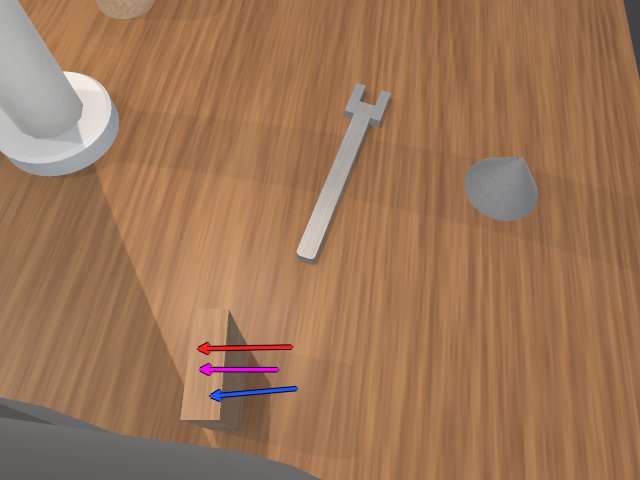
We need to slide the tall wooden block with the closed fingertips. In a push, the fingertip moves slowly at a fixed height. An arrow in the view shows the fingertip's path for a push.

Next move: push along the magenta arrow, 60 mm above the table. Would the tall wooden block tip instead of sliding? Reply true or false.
true
